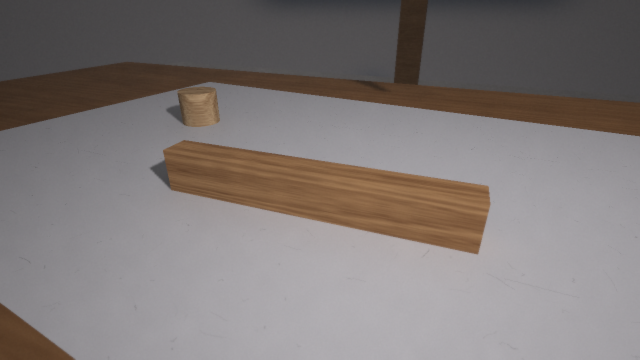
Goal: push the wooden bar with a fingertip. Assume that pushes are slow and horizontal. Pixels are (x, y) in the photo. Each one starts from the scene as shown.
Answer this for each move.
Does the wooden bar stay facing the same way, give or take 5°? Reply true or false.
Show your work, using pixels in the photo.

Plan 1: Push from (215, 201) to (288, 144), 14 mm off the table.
Center of mass: (308, 188)
Looking along the push, its line passes 38 mm left of the center of mass.
Pushing on the left turns it clockwise.
Answer: false

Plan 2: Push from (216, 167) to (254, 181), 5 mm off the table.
Center of mass: (308, 188)
The line of the push goes through the center of mass.
That leaves almost no lever to turn it.
Answer: true

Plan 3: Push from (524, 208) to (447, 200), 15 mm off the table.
Center of mass: (308, 188)
The line of the push goes through the center of mass.
That leaves almost no lever to turn it.
Answer: true

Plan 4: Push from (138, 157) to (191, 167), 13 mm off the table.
Center of mass: (308, 188)
The line of the push goes through the center of mass.
That leaves almost no lever to turn it.
Answer: true
